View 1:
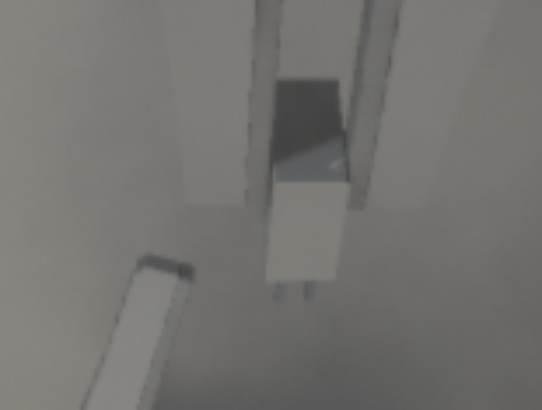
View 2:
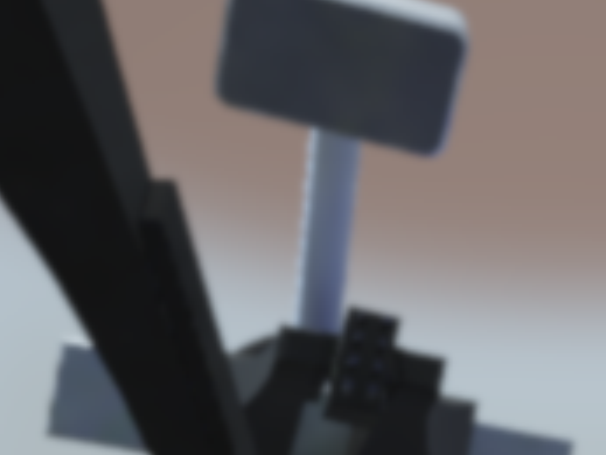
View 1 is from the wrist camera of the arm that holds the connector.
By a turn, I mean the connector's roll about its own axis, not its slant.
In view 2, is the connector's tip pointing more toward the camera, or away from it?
toward

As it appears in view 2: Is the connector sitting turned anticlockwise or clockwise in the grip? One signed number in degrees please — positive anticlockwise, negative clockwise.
-2

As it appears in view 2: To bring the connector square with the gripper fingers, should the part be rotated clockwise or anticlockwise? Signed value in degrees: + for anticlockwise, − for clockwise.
2
